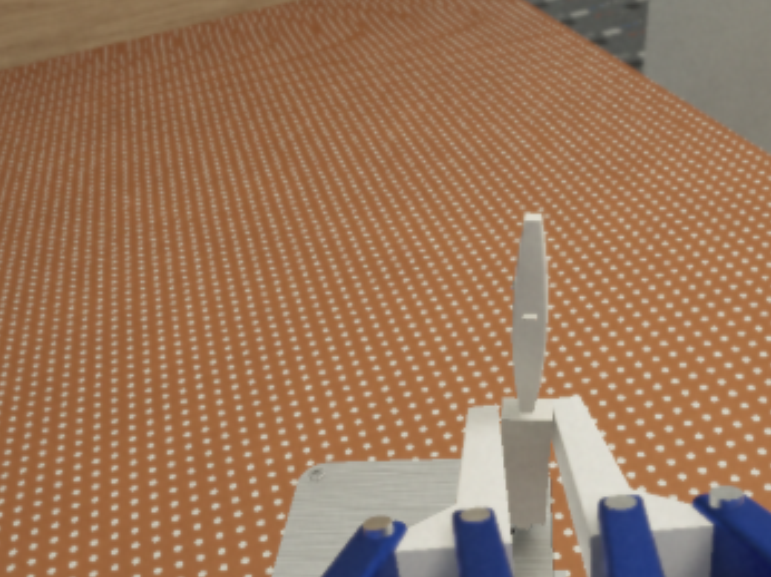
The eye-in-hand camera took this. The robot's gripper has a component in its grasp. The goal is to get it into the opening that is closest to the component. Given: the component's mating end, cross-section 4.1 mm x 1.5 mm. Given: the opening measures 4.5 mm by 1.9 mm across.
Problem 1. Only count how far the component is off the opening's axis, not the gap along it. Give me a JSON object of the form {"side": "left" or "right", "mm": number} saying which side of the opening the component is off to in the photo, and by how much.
{"side": "right", "mm": 5}
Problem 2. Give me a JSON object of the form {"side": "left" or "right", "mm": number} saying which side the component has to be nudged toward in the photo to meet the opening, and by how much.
{"side": "left", "mm": 5}
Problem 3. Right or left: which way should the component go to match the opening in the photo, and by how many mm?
Left, 5 mm
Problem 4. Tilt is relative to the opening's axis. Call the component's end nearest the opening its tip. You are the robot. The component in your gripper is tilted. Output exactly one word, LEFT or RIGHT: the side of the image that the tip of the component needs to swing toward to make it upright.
RIGHT
